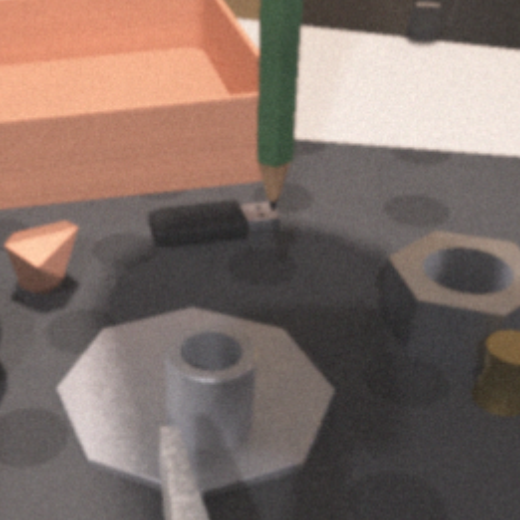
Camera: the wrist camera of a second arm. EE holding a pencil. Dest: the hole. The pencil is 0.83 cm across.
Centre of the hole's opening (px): (211, 350)
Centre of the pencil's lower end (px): (272, 210)
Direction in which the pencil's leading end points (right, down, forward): [0.13, 0.66, 0.74]
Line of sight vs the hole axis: 51°
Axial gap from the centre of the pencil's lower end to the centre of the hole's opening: 40 mm
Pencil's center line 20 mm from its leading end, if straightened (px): (279, 123)
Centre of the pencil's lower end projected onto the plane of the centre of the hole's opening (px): (261, 351)
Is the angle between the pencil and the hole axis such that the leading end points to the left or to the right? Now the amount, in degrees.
2° right
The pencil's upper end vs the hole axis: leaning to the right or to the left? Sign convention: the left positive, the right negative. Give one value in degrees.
2
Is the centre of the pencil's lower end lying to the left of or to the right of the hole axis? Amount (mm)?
12 mm right
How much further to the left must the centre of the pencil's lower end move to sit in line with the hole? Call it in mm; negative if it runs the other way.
12
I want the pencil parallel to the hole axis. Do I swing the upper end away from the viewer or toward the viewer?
Away
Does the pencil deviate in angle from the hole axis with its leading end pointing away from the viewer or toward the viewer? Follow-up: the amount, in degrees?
9° away
